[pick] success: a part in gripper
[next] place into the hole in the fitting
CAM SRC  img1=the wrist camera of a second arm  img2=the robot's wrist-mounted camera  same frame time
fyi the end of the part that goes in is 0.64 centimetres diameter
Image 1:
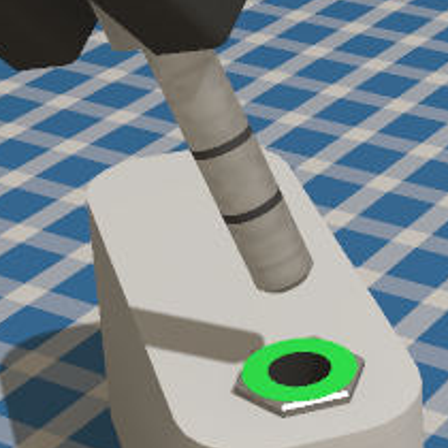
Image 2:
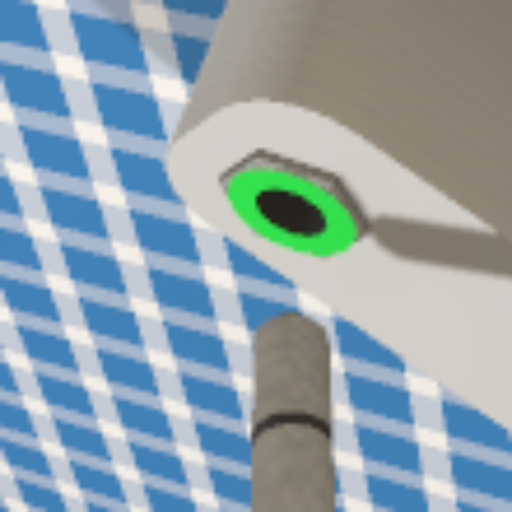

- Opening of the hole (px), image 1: (299, 369)
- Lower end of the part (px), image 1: (288, 281)
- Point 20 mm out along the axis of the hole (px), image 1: (289, 197)
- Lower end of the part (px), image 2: (290, 330)
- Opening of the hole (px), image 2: (291, 212)
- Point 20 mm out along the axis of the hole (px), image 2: (214, 450)
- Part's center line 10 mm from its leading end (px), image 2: (292, 450)
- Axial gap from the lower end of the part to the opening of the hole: 8.6 mm
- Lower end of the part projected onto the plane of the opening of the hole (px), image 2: (320, 234)
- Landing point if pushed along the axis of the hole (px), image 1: (292, 352)
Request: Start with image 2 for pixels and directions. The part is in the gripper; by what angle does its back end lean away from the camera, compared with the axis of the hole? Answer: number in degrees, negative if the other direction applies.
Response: -13
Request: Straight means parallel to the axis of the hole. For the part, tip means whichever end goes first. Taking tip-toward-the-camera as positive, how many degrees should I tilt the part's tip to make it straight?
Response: 13 degrees
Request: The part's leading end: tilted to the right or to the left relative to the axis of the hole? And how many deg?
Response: Left, 16°
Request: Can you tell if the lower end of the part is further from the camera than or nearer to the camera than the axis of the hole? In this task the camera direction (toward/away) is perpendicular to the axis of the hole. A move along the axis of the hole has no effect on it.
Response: Further
